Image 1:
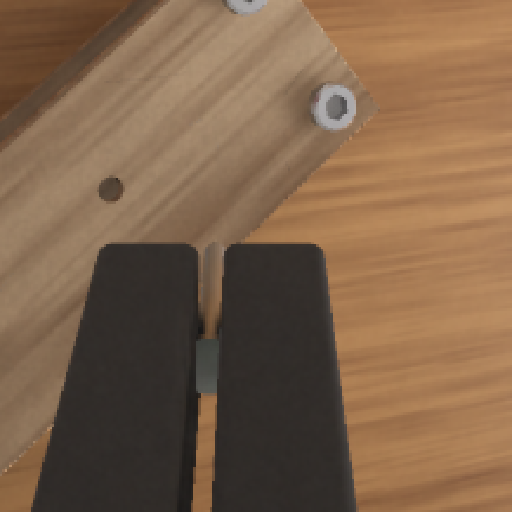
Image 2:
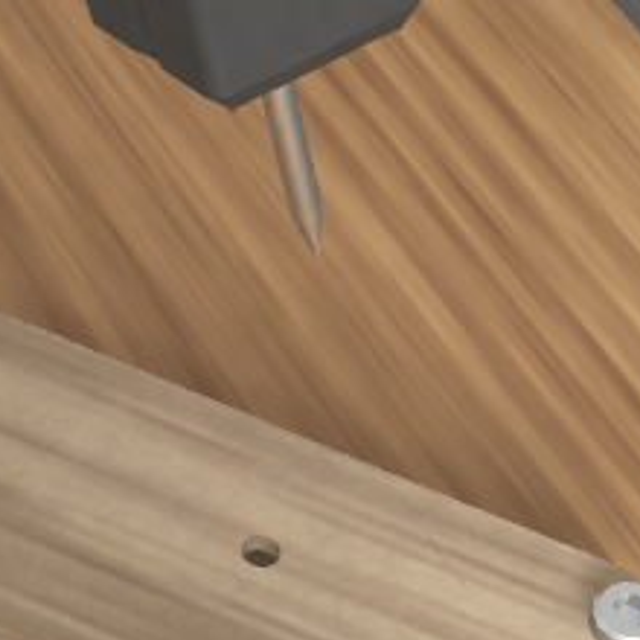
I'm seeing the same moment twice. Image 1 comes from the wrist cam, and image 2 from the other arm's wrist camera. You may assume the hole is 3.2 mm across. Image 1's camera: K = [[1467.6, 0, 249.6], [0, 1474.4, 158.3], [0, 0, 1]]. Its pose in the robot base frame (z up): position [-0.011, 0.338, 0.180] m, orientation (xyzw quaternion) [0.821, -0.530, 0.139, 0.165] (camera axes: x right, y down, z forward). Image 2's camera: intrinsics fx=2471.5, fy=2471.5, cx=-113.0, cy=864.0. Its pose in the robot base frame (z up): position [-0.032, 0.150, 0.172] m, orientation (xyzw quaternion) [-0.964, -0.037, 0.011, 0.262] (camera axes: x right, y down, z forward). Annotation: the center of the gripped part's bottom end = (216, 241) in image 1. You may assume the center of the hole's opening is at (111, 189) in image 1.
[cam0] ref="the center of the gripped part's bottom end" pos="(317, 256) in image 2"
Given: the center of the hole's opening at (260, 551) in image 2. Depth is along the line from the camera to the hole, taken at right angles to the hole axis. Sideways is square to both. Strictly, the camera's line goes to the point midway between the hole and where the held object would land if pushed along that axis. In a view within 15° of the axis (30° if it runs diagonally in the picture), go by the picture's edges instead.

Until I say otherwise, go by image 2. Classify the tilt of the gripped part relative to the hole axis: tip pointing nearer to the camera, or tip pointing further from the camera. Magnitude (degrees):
Nearer, 13.7 degrees
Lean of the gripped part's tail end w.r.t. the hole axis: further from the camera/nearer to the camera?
Further
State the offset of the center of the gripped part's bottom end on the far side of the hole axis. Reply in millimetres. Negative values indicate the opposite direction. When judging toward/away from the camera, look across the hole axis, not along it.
-0.3
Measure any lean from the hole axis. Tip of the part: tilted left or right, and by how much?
Right by 22.1°
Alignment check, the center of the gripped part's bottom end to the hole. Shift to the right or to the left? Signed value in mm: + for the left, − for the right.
-0.3
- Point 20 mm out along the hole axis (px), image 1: (168, 216)
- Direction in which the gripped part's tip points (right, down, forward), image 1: [0.00, -0.31, 0.95]
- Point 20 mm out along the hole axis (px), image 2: (295, 385)
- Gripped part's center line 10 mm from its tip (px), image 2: (286, 127)
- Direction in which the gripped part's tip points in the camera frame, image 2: [0.32, 0.72, 0.62]
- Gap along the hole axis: 33.6 mm
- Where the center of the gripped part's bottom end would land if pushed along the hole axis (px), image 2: (256, 553)
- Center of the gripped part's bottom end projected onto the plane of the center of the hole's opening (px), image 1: (111, 193)
